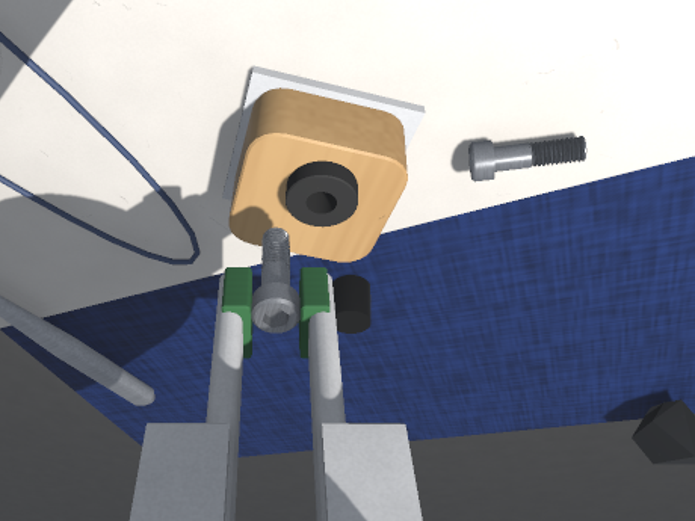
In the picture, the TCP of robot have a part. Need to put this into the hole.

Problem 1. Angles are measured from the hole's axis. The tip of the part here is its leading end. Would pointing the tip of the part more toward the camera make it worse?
No
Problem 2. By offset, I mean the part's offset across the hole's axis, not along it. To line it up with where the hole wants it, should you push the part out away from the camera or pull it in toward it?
Pull in
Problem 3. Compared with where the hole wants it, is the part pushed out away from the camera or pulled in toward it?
Pushed out
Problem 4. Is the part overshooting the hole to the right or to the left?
left
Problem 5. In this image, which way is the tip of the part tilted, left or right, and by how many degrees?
Left, 4 degrees
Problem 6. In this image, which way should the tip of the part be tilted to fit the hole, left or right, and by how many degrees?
Right, 4 degrees
